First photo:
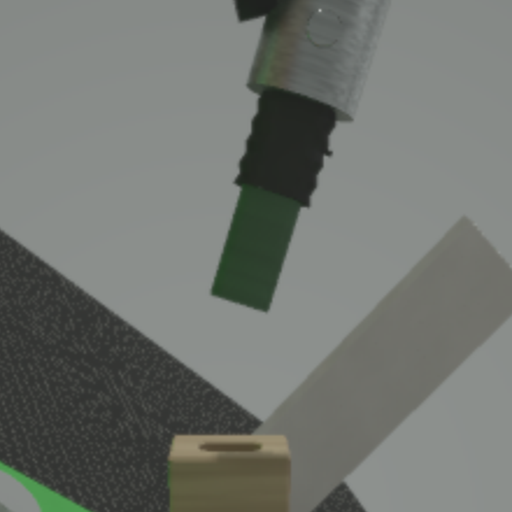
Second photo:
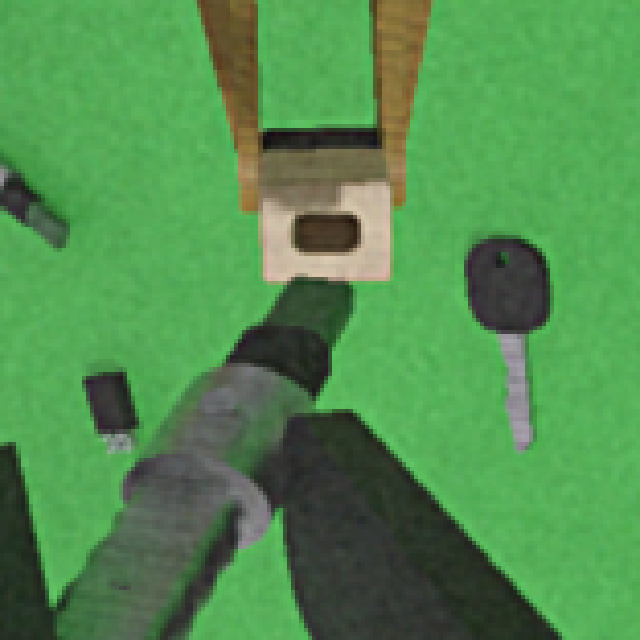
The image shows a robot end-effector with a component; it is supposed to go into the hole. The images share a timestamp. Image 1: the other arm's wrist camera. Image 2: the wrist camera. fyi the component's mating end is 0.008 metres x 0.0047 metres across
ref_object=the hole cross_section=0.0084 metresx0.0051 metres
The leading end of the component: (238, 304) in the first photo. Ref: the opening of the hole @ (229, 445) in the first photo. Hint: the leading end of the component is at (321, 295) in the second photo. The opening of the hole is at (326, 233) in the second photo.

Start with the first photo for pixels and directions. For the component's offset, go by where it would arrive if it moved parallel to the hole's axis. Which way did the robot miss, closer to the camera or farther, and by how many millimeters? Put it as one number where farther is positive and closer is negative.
+1 mm

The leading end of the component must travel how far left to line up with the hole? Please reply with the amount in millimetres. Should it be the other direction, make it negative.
+1

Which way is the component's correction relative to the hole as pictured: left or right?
Left

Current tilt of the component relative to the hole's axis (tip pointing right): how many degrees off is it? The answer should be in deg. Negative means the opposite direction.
-17

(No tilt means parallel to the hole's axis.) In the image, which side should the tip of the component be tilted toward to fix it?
Right

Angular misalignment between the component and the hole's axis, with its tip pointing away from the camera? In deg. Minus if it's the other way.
-7

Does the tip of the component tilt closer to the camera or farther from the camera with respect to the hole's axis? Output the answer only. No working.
Closer
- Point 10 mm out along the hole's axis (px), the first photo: (229, 372)
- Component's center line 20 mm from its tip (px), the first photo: (285, 149)
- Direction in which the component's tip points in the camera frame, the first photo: [-0.30, 0.93, 0.21]
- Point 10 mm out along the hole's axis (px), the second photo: (329, 260)
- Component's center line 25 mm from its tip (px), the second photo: (252, 409)
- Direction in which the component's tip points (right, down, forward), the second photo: [0.41, -0.41, 0.82]
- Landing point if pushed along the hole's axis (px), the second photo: (317, 241)
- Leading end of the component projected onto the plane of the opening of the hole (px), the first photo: (238, 443)
